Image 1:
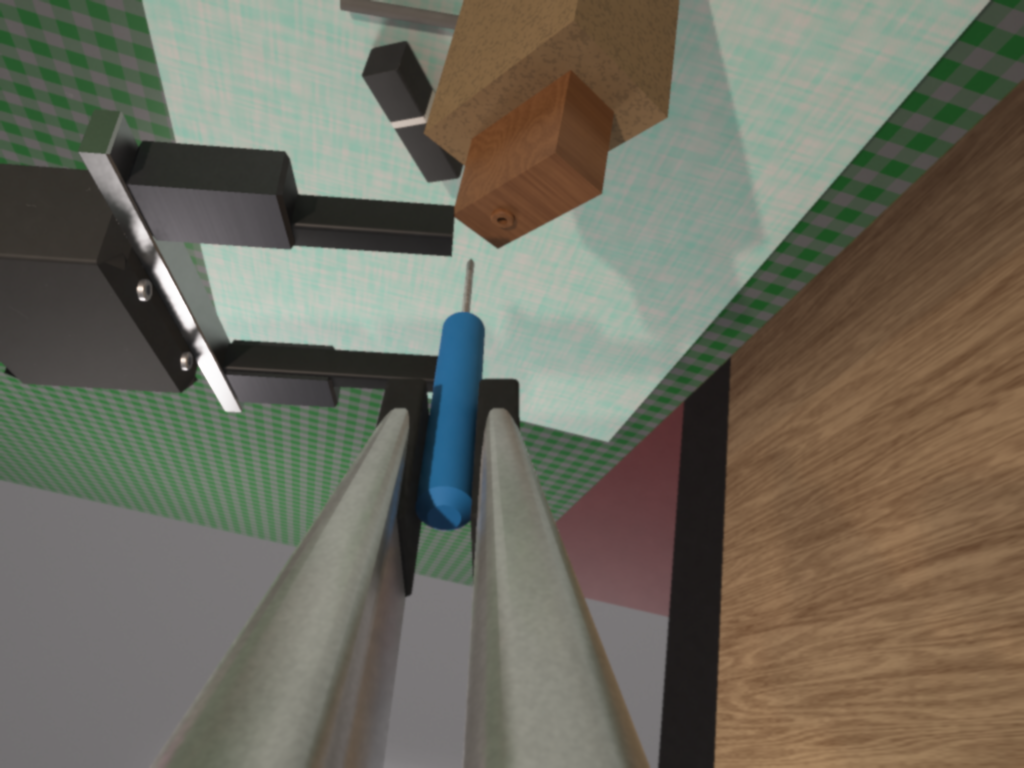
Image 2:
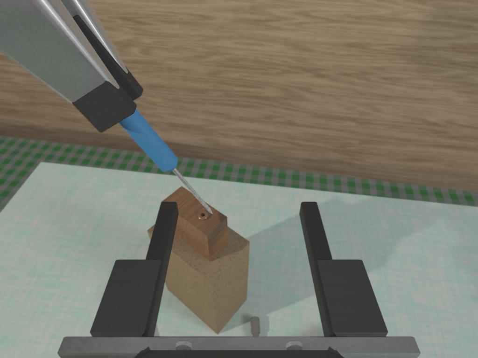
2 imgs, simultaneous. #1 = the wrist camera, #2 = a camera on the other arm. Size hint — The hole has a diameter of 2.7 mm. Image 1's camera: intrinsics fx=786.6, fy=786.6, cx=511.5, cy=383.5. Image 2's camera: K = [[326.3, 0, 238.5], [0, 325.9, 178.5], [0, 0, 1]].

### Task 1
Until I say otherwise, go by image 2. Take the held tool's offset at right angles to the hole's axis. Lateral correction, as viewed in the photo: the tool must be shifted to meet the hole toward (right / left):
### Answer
Left
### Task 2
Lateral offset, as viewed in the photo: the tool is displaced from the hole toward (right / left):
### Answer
Right
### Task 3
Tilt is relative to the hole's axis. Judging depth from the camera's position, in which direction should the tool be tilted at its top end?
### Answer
Toward the camera's position
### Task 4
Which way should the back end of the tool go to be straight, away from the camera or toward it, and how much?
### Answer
Toward the camera, 11.7 degrees.
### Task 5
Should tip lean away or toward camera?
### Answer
away
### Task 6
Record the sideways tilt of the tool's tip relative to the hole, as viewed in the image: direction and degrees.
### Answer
Right, 27.9°
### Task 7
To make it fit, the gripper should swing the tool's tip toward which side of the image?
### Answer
Left
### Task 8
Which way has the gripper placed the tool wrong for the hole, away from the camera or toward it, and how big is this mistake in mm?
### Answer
Toward the camera, 6.9 mm.
